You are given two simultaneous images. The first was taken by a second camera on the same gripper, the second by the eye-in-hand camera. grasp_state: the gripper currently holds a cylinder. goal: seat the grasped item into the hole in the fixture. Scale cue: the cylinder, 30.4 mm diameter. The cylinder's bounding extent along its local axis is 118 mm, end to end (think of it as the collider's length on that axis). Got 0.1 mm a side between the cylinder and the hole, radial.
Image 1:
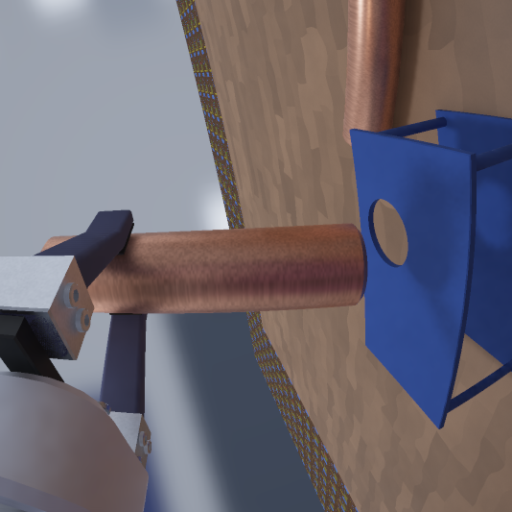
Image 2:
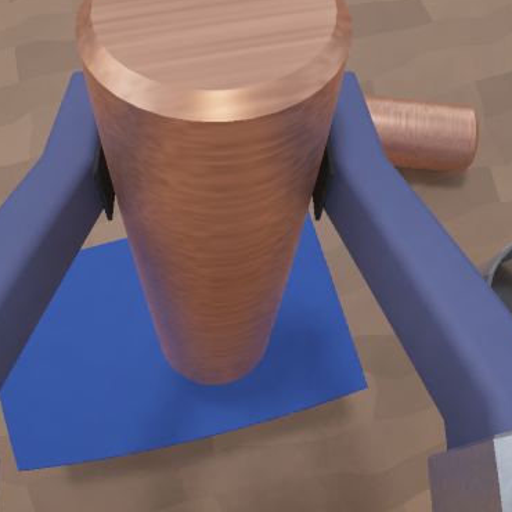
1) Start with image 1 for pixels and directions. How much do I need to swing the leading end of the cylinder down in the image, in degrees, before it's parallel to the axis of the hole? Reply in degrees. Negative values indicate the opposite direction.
-15

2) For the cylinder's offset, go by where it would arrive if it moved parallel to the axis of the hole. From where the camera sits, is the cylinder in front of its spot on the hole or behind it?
in front

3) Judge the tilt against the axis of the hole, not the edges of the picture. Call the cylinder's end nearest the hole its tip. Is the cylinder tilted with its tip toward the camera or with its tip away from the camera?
It's tilted 8° with its tip toward the camera.

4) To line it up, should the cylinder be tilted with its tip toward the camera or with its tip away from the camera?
Tilt it 8° with its tip away from the camera.
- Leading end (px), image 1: (356, 264)
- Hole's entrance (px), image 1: (386, 233)
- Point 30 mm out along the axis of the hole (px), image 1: (327, 254)
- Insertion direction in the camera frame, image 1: [0.96, -0.27, 0.06]
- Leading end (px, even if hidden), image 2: (213, 334)
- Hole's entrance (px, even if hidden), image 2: (199, 287)
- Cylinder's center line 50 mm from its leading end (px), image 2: (213, 265)
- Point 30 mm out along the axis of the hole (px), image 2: (188, 278)
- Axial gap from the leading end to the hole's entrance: 26.0 mm
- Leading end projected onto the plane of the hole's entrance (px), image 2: (219, 335)
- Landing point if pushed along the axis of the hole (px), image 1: (411, 243)

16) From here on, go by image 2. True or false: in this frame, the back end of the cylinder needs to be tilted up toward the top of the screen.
False

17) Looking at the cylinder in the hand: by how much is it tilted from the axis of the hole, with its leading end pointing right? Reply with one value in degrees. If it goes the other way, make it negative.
-4
